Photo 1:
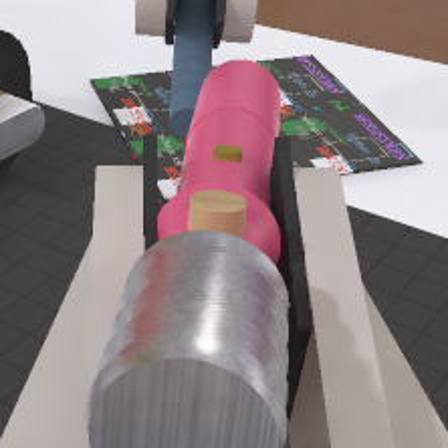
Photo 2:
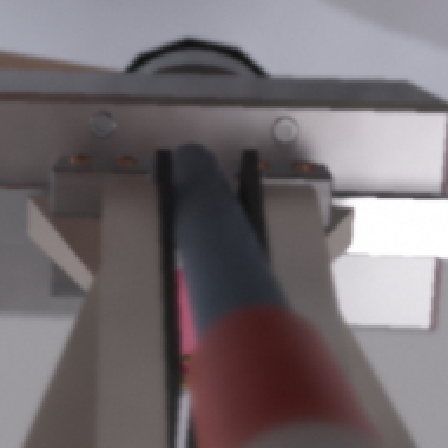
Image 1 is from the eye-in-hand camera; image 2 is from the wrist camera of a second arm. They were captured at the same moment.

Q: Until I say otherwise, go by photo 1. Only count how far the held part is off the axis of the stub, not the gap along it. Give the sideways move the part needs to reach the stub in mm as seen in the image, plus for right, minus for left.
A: -7 mm
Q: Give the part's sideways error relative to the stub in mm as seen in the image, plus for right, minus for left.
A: +7 mm
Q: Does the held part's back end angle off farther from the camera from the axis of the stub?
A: no
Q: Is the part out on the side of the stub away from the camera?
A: No
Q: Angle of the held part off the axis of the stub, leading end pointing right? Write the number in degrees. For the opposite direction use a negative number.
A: 4
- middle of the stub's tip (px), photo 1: (189, 123)
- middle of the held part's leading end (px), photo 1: (240, 98)
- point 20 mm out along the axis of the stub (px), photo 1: (185, 231)
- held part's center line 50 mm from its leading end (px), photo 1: (214, 252)
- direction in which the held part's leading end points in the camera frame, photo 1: [0.10, -0.41, 0.91]
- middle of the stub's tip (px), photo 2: (191, 171)
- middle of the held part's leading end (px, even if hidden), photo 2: (244, 257)
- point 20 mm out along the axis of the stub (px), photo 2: (182, 144)
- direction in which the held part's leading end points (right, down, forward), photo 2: [0.08, -0.23, -0.97]
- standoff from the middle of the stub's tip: 5 mm
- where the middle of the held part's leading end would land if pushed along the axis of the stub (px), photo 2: (248, 267)
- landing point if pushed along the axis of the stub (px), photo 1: (240, 73)
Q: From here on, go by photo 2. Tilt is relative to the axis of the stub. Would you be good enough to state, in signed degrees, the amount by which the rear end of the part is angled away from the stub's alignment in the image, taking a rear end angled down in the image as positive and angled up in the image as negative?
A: +27°
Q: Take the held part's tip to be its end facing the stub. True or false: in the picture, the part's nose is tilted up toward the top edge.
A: True
